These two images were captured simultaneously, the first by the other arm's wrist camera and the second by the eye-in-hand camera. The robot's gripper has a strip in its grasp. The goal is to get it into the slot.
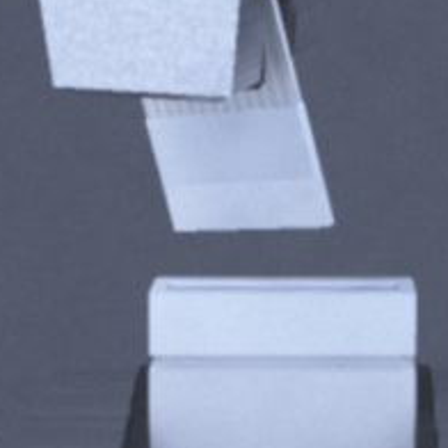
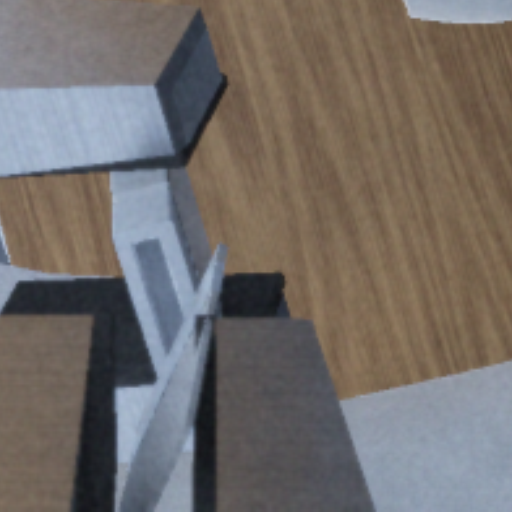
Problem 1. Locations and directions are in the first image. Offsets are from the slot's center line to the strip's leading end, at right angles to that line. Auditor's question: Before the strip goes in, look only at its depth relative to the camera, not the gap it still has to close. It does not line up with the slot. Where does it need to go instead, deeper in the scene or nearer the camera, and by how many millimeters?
Nearer the camera, 1.4 mm
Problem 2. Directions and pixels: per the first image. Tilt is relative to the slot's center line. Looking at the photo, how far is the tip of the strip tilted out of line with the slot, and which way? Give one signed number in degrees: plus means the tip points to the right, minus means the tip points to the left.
14°
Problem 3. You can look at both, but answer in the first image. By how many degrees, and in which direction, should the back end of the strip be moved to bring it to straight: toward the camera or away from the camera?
4°, away from the camera
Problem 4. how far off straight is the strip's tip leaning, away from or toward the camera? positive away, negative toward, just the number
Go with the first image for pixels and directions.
+4°
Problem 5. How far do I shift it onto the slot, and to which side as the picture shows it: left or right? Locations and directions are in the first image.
2.6 mm to the right
